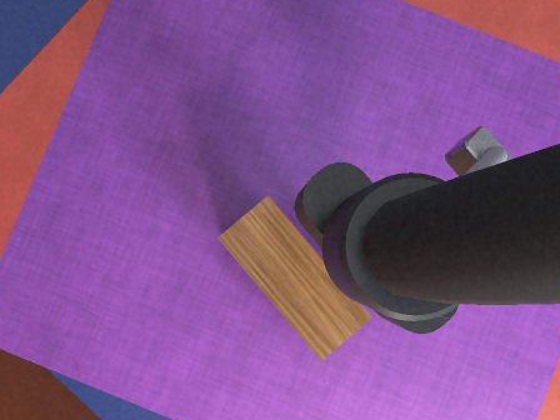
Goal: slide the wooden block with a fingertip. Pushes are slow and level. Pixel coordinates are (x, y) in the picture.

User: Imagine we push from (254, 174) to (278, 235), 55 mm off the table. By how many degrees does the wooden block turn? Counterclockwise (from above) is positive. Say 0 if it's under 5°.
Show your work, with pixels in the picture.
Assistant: In the picture, it goes mostly down.
The center of mass is at (291, 275).
The push's line passes through the center of mass.
Pushing down, through the center of mass, slides it with almost no turn.
Answer: 0
